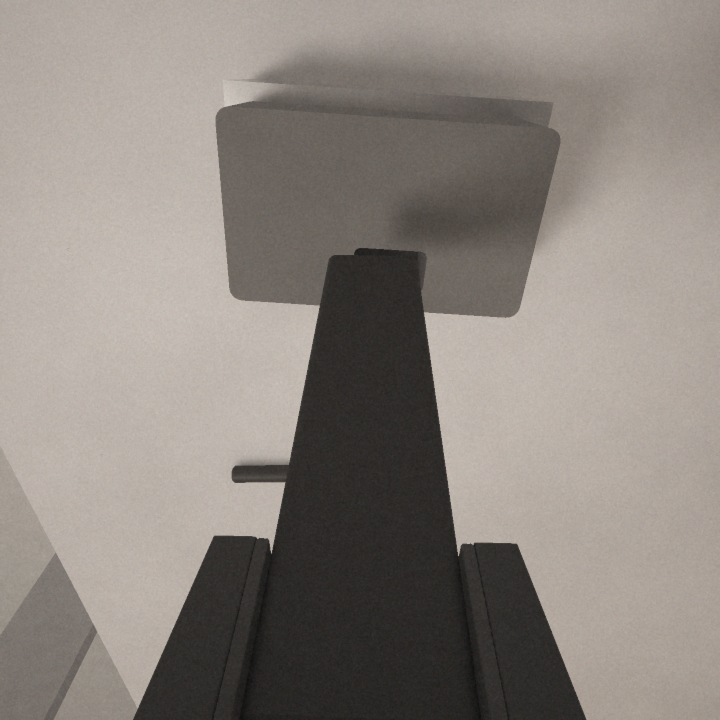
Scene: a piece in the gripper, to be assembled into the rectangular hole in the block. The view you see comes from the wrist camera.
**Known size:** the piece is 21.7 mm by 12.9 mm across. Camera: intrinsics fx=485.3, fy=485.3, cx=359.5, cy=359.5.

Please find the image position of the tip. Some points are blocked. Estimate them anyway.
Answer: (372, 277)

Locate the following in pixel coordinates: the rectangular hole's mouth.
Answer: (389, 270)

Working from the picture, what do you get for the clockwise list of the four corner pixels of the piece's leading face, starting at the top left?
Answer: (332, 256), (413, 258), (410, 298), (333, 296)

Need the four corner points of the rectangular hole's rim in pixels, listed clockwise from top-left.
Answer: (354, 247), (427, 252), (422, 293), (351, 288)

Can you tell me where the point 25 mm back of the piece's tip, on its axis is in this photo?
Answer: (370, 333)

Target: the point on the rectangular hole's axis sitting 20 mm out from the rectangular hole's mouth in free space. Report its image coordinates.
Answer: (390, 296)

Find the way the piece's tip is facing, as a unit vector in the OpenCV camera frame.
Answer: [0.03, -0.60, 0.80]

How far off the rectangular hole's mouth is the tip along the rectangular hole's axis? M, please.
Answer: 0.0272 m

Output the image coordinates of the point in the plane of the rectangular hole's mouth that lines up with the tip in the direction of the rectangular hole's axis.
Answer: (372, 245)

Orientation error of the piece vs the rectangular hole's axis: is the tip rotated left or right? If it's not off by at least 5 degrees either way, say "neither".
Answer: neither

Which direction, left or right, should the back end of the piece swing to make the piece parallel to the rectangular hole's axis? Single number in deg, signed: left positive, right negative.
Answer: -1

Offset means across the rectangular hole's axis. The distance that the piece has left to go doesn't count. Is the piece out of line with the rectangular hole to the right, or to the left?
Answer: left

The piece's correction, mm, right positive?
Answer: 4.7 mm

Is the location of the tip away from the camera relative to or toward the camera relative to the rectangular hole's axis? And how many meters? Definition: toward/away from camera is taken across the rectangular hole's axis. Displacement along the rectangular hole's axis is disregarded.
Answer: Toward, 0.0083 m

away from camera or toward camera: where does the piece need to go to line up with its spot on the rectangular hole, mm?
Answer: away from camera, 8.3 mm

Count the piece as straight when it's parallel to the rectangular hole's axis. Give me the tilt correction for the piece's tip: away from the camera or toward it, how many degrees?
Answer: Away from the camera, 6°

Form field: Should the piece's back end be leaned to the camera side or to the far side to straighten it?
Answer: The back end should be leaned 6° to the camera side.

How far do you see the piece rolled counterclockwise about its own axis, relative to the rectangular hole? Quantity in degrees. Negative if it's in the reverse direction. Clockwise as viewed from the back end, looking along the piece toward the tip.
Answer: 3
